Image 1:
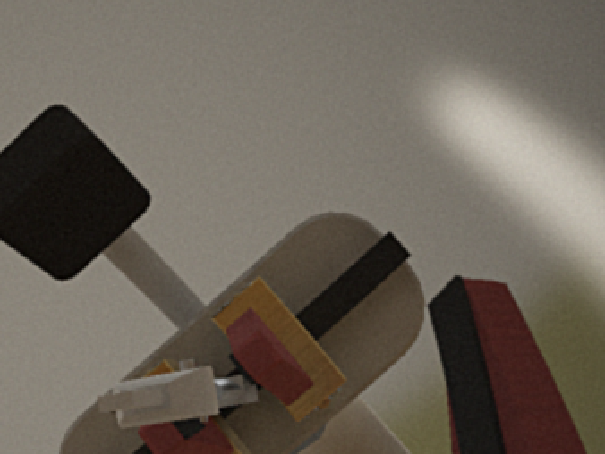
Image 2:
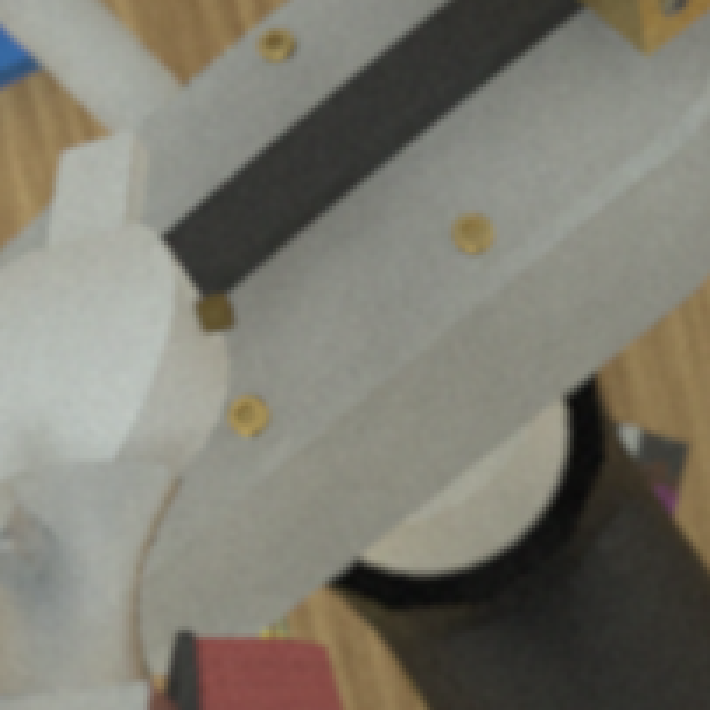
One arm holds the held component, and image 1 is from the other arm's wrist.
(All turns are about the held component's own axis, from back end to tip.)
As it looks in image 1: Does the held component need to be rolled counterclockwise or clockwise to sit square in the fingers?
Counterclockwise
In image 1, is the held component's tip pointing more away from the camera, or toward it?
Toward
